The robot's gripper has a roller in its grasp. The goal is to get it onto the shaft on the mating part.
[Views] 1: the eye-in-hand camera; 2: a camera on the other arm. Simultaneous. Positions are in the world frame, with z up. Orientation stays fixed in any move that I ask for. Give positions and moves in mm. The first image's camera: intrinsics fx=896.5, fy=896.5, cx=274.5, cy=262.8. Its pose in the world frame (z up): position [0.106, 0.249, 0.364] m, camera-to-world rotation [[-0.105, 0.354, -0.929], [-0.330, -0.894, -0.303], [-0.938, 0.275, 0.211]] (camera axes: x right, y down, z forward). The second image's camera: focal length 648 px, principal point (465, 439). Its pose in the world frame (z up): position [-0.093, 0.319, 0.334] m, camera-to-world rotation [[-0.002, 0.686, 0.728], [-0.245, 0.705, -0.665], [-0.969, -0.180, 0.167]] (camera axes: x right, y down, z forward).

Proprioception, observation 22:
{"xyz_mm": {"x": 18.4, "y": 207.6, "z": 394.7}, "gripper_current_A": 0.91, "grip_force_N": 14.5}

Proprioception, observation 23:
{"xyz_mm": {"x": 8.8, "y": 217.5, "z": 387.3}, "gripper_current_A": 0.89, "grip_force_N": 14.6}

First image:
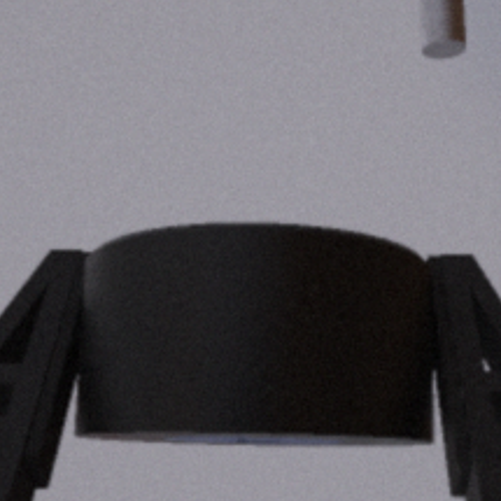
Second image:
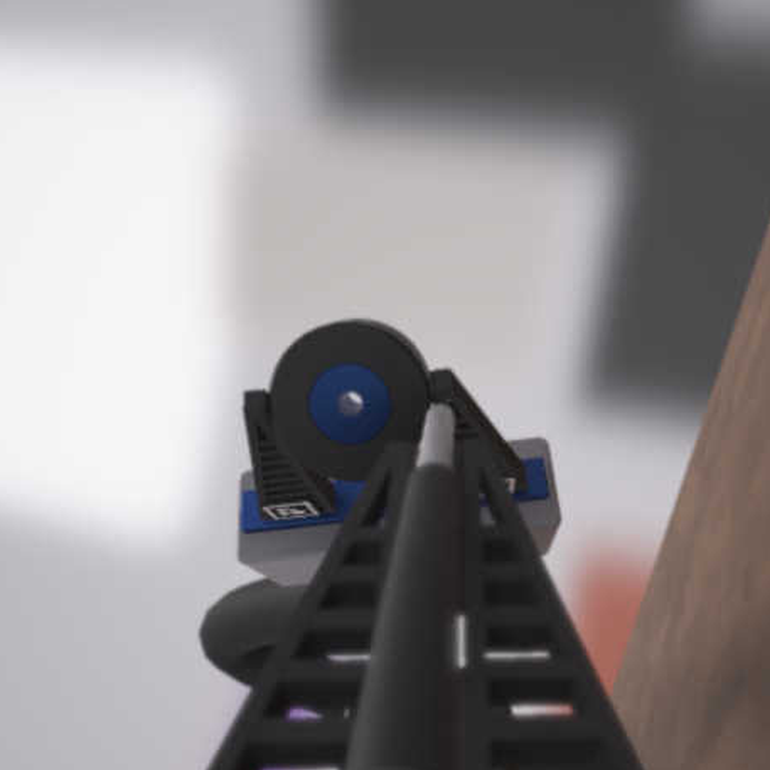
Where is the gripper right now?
{"x": 8.8, "y": 217.5, "z": 387.3}
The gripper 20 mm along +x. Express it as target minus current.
{"x": 20.0, "y": 0.0, "z": 0.0}
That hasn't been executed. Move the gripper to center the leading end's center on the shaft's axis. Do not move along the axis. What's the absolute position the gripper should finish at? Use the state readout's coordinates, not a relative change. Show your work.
Now at {"x": 8.8, "y": 217.5, "z": 387.3}
Move by {"x": -2.2, "y": -7.0, "z": -20.7}
x: 8.8 - 2.2 = 6.6
y: 217.5 - 7.0 = 210.5
z: 387.3 - 20.7 = 366.6
=> {"x": 6.6, "y": 210.5, "z": 366.6}
